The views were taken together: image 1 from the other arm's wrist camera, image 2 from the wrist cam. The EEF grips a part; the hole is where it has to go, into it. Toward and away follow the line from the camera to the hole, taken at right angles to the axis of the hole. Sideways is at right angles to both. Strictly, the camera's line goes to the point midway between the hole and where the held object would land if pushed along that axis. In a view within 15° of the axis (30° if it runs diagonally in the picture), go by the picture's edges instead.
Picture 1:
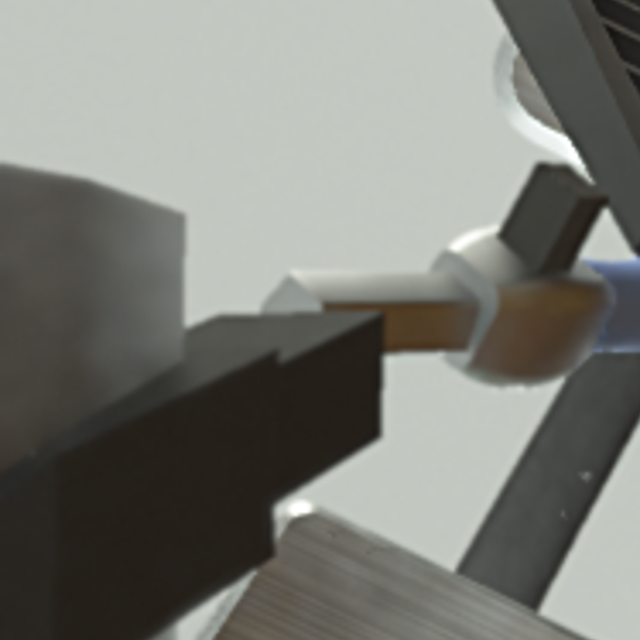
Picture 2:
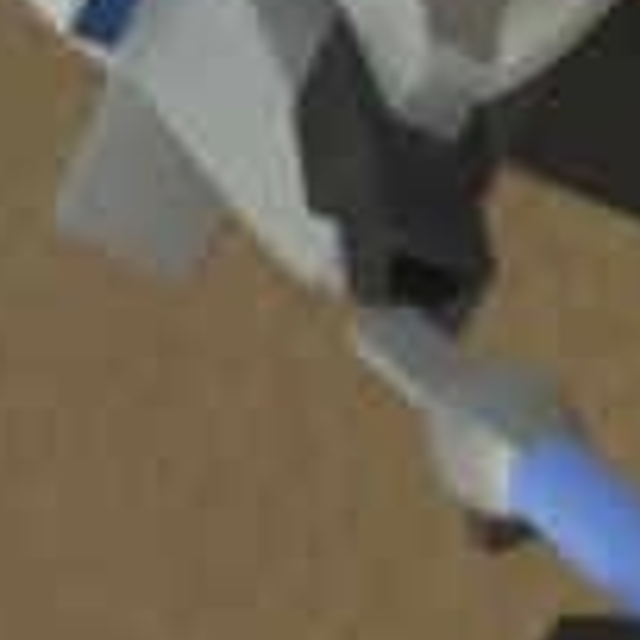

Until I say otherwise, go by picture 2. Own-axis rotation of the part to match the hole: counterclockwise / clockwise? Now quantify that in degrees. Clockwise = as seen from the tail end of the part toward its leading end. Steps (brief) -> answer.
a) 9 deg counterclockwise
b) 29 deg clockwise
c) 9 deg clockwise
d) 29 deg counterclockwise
Across its leading end, its midline runs from (349, 342) to (410, 320)
Matched to the hole, that would run from (351, 326) to (408, 336)
So it's rolled about 29° counterclockwise
Answer: b
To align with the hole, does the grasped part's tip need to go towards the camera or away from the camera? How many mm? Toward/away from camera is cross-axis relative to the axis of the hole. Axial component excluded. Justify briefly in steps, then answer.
Picture 2: leading end at (380, 331), hole at (423, 285)
Picture 1: leading end at (293, 311), hole at (300, 375)
Let g be the gap along the axis, d the offset away from picture 2's camera, and s the offset to the right in picture 2
s ≈ -3.8 mm
In picture 2 it looks 2.8 mm out along the axis: 0.52 g + 0.85 d + 0.02 s = 2.8
In picture 1 it looks -3.5 mm across the axis (down is positive): -0.49 d + 0.87 s = -3.5
Solving: g = 4.9 mm, d = 0.4 mm
Answer: 0.4 mm towards
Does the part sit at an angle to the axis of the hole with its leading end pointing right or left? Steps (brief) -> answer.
Leading end at (380, 331)
20 mm back along its center line: (536, 466)
If it were straight, that would be at (408, 489)
The difference has a component of 130.1 px right
At about 14.43 px/mm, that's 130.1 / 14.43 = 9.0 mm
Its tail end leans asin(9.0 / 20) = 27° that way, so its leading end points left
Answer: left
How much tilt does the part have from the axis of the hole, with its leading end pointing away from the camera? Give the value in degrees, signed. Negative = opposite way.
-4
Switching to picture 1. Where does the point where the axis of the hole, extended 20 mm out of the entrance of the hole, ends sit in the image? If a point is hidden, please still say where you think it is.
(458, 293)
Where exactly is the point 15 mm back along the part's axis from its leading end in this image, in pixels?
(497, 307)
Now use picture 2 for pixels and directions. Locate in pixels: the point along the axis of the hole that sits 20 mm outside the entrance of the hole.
(454, 435)
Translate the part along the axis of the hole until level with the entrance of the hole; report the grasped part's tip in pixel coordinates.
(373, 295)
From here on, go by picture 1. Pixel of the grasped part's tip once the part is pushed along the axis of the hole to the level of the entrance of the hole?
(246, 333)
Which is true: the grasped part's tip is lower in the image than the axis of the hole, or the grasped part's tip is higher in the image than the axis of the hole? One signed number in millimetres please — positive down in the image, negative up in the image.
-3.4
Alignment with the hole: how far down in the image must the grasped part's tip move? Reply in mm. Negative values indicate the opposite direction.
3.4
